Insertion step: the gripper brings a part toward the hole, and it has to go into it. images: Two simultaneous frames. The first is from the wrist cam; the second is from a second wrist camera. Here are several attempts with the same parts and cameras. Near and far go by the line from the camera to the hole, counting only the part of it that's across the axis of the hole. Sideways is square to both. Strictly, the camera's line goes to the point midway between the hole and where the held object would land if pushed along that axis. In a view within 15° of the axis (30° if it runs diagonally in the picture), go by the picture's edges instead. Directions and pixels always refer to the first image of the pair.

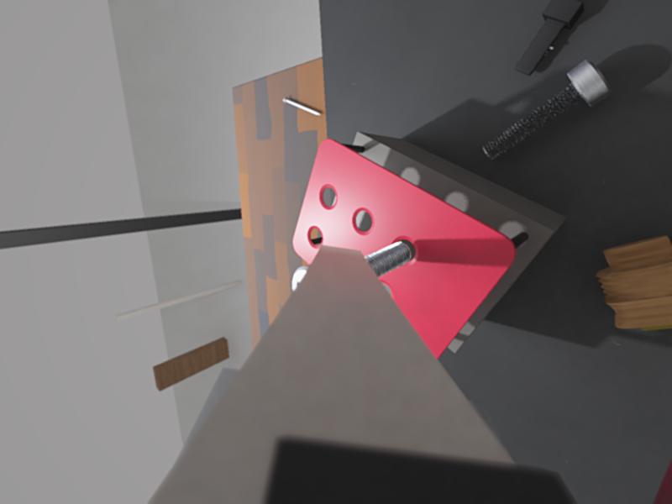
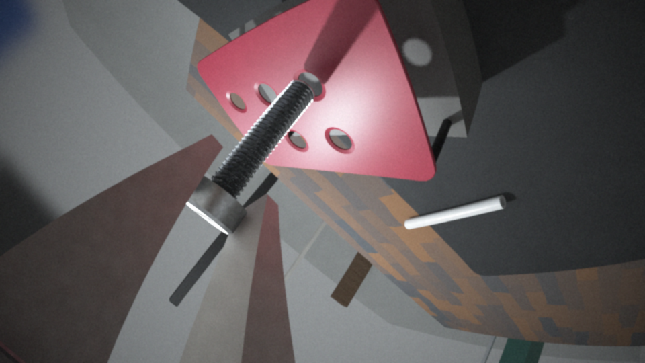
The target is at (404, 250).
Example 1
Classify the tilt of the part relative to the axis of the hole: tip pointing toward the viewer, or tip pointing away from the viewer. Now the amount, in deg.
5.4° toward
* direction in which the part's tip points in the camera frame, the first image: [0.72, -0.26, 0.65]

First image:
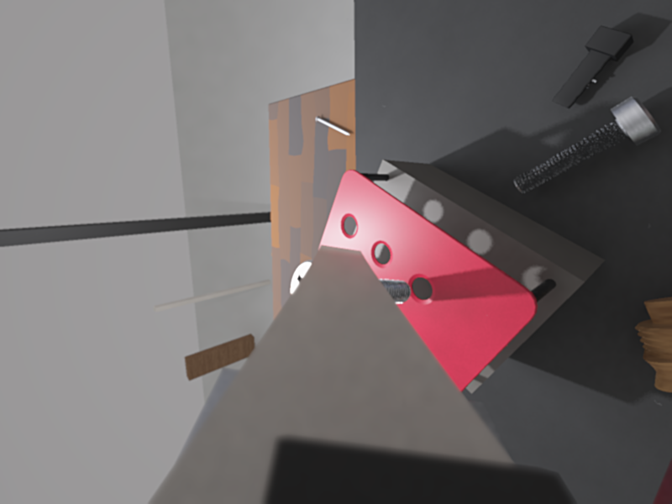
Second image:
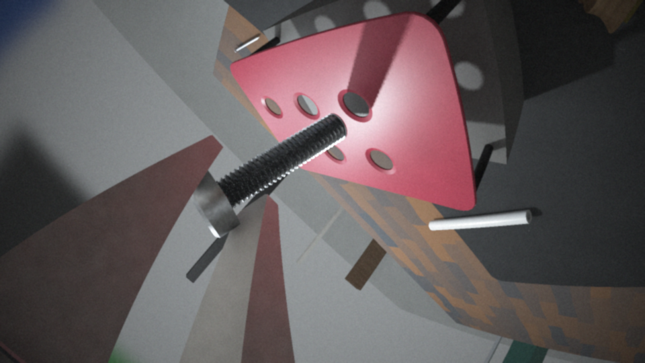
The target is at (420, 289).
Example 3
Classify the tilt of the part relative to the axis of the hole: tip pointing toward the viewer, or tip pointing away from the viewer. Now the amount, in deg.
7.1° away
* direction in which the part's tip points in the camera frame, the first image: [0.74, 0.11, 0.66]

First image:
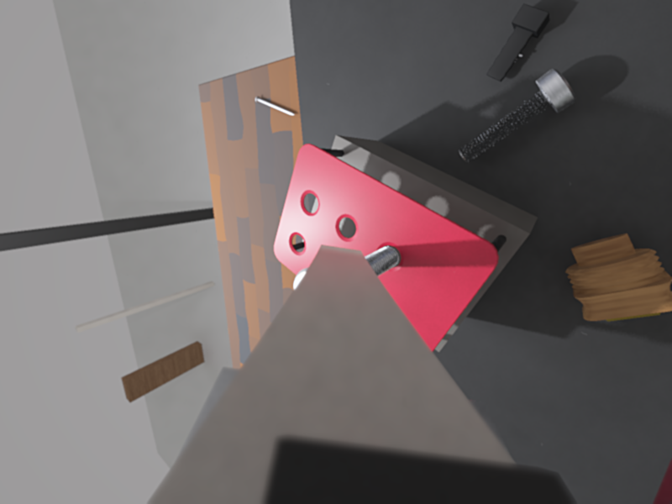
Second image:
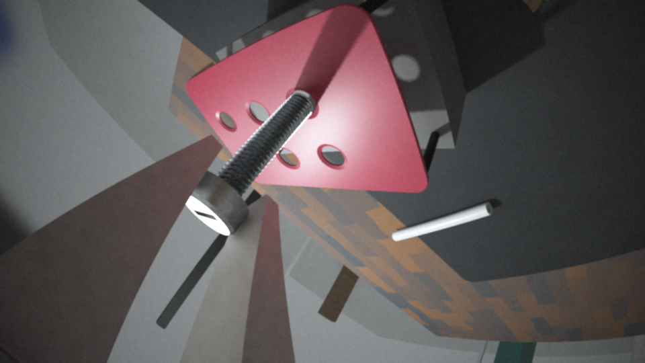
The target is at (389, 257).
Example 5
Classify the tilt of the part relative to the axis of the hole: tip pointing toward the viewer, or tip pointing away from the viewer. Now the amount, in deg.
0.0°
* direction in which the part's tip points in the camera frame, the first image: [0.60, -0.23, 0.77]

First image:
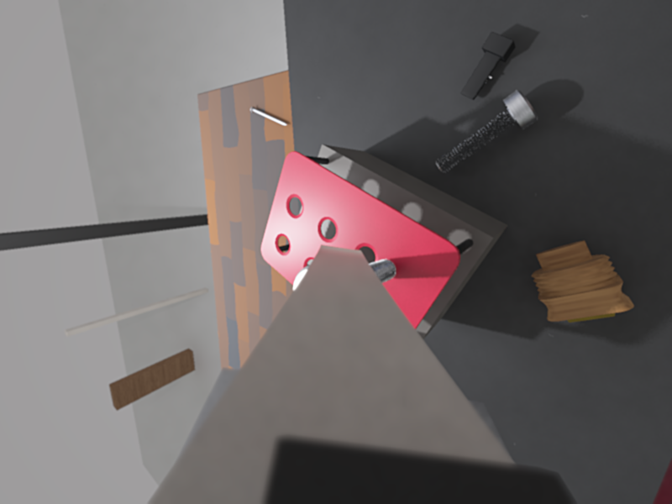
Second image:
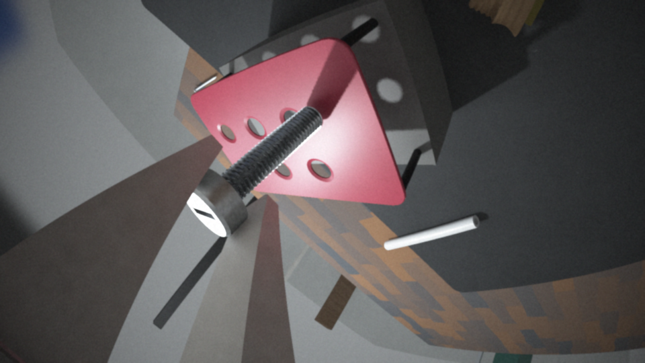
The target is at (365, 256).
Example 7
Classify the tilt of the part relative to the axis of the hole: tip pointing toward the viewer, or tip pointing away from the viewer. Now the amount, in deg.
3.2° away
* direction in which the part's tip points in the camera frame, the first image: [0.58, -0.11, 0.81]

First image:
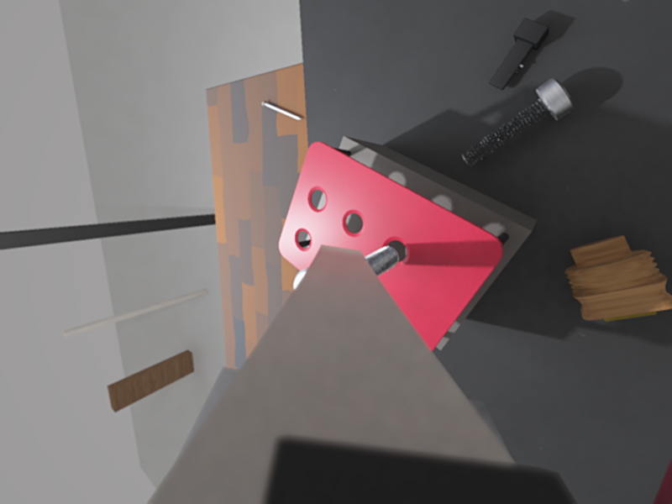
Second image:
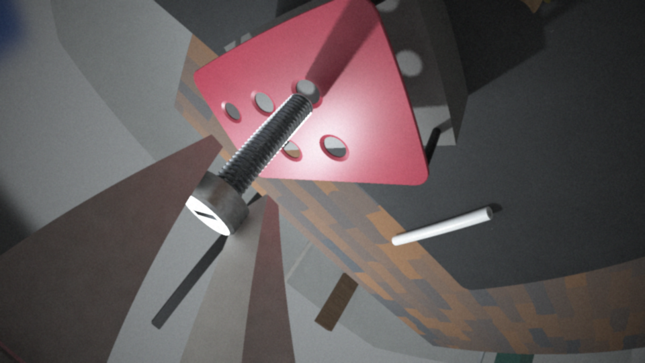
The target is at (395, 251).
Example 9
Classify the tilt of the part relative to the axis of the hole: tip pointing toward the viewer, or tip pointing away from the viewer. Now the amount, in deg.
1.9° toward
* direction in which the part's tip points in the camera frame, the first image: [0.60, -0.23, 0.77]
